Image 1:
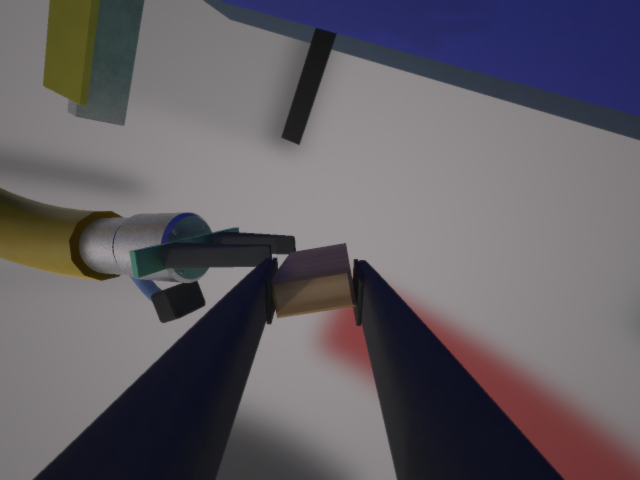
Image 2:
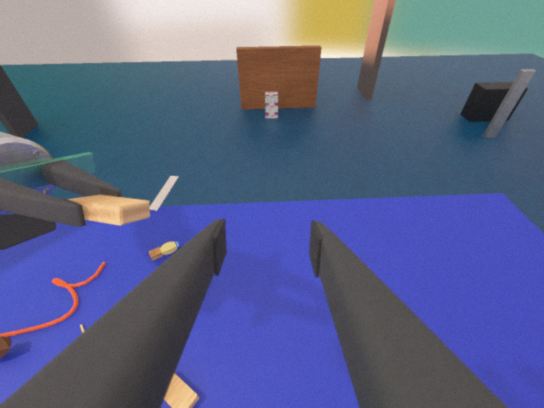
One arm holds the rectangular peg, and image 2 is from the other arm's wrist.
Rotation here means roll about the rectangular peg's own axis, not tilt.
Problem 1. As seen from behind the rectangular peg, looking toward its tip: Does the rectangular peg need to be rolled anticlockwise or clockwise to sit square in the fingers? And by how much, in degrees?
clockwise, 11°
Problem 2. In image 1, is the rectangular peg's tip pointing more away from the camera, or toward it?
away
